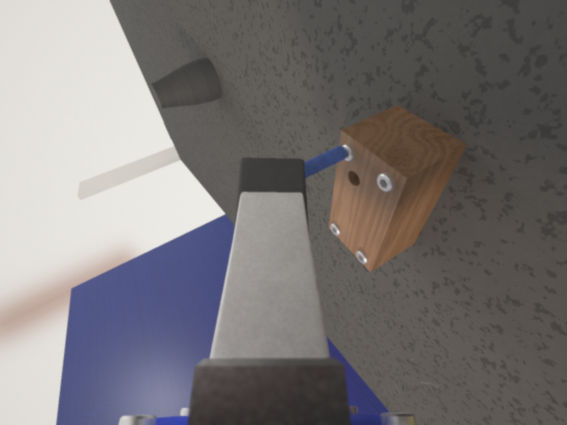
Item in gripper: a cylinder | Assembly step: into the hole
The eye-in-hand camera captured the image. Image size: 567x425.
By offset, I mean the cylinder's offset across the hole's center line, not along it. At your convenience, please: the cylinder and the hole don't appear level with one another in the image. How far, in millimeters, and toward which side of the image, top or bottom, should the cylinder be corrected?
Toward the bottom, 9.8 mm

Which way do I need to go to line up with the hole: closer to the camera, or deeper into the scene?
Deeper into the scene.

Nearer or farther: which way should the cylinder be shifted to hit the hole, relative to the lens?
Farther
